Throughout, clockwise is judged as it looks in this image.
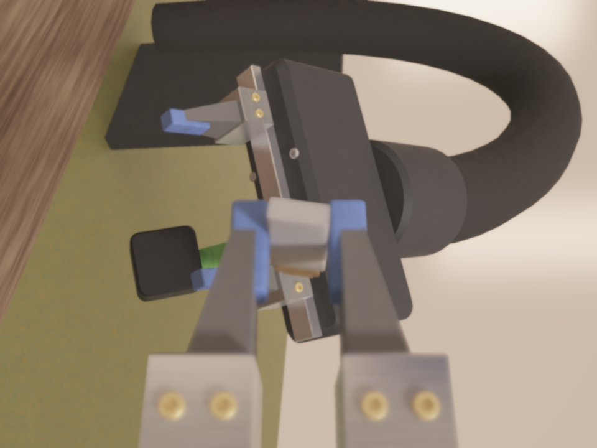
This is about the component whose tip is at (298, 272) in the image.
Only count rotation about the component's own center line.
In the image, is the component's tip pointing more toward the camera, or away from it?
away
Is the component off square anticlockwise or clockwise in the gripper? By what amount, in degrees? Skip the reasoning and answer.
clockwise, 8.2°
